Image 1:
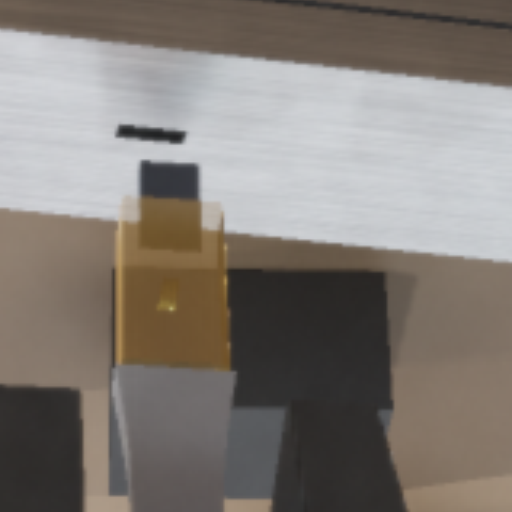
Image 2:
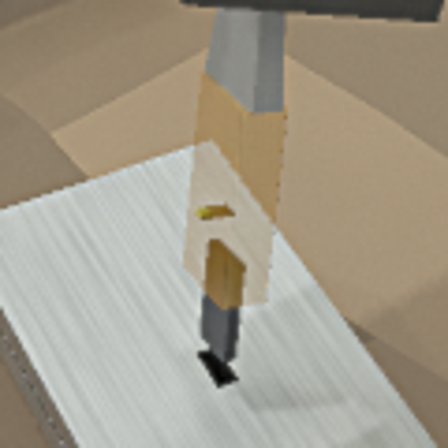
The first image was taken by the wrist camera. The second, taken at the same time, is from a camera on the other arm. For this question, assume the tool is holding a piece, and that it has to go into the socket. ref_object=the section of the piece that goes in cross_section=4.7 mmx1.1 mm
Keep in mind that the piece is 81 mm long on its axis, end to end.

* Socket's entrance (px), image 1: [151, 134]
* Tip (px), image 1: [168, 167]
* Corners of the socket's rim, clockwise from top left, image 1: [119, 124], [186, 131], [182, 144], [115, 136]
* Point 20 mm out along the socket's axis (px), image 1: [151, 357]
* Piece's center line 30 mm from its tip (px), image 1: [175, 446]
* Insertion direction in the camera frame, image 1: [0.03, -0.86, 0.51]
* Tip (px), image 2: [217, 348]
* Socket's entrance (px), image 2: [217, 366]
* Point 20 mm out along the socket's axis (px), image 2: [172, 174]
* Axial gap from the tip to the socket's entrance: 0.29 cm
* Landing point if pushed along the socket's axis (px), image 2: [223, 375]
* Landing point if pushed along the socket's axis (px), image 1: [168, 136]

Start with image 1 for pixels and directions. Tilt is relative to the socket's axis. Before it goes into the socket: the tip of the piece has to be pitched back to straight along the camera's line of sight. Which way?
Toward the lens

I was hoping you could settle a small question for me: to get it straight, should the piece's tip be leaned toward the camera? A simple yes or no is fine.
Yes

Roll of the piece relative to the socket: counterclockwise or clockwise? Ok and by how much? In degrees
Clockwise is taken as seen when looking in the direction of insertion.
Counterclockwise, 6°

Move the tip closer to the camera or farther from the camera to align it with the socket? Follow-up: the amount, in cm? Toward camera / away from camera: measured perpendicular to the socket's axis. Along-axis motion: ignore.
Closer, 0.03 cm

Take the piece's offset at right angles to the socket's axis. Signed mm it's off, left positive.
-1.4 mm

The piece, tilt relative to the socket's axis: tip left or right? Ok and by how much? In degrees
Left, 1°
